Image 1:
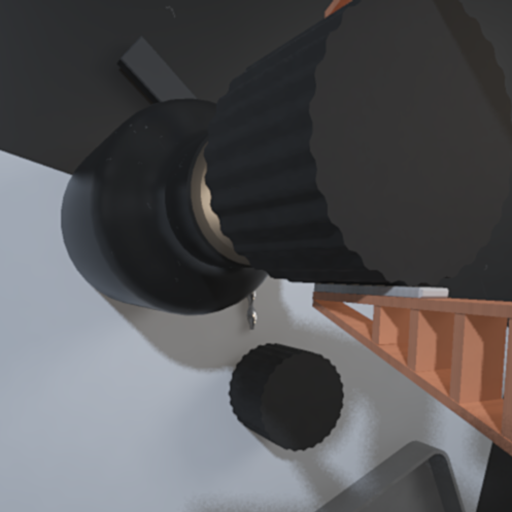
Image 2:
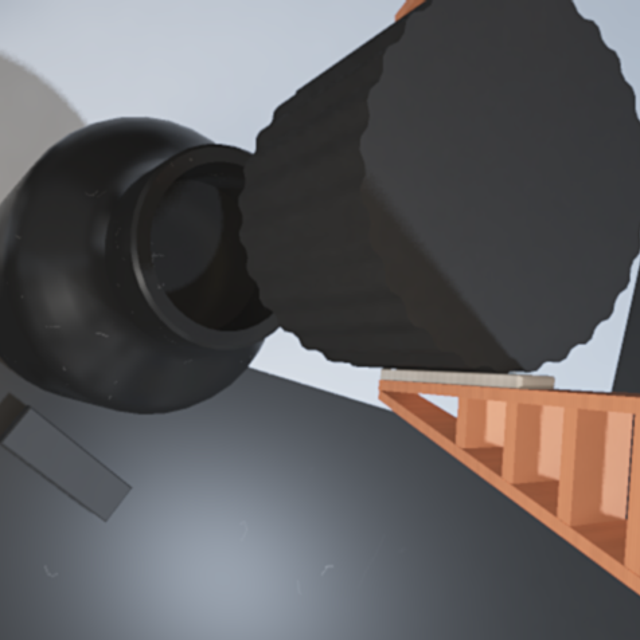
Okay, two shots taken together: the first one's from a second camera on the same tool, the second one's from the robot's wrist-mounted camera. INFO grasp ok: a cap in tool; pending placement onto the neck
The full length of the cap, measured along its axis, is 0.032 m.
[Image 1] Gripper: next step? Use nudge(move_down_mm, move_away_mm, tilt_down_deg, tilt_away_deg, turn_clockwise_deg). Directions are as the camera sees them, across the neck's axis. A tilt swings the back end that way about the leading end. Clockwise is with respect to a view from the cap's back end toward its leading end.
nudge(2.4, 8.8, -1, -4, 0)
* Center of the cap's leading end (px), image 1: x=300, y=171
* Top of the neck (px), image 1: x=255, y=193
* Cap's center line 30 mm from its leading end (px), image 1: x=414, y=141
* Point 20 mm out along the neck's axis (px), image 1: x=296, y=183
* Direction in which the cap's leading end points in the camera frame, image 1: [-0.44, -0.07, 0.90]
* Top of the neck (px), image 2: x=228, y=247
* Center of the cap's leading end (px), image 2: x=368, y=223
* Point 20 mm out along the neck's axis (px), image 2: x=279, y=233
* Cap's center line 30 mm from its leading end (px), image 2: x=508, y=184
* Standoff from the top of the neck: 0.034 m
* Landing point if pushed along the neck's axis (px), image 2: x=264, y=250
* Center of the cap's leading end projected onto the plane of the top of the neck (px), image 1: x=228, y=192
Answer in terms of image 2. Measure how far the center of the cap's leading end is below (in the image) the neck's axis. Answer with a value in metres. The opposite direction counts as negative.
0.002
